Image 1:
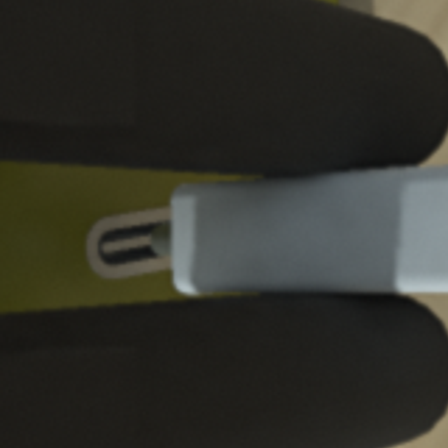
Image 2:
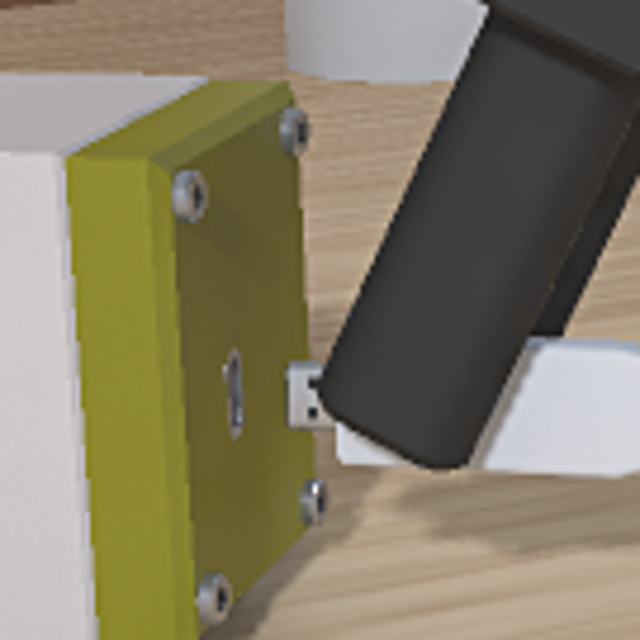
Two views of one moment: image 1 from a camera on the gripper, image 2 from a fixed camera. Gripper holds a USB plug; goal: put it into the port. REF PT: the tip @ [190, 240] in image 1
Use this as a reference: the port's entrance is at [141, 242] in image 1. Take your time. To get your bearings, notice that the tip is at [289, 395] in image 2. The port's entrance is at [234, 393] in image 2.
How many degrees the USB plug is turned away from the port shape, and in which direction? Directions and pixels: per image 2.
8° clockwise

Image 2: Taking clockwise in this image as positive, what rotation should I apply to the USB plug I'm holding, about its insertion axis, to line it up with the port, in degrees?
-8°

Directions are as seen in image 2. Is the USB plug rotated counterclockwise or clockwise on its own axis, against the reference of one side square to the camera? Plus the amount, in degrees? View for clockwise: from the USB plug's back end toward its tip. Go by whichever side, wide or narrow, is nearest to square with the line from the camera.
Hard to tell from this view: somewhere between 1 degree counterclockwise and 33 degrees counterclockwise. A closer look or another angle would help.

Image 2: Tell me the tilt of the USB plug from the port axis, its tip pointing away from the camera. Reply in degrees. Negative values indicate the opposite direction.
-1

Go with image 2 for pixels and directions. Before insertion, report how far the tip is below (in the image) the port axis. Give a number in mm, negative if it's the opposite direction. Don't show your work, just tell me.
-0.1
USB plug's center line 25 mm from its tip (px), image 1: [406, 231]
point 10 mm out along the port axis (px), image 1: [216, 242]
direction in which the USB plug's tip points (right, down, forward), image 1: [-0.70, 0.02, 0.71]
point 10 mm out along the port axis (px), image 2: [314, 397]
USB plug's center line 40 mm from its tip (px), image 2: [623, 408]
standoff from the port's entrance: 6.8 mm
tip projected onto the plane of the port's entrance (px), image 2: [235, 392]
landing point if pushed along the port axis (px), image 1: [140, 240]

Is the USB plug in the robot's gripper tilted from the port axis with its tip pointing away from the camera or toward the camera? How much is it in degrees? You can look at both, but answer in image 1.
0 degrees
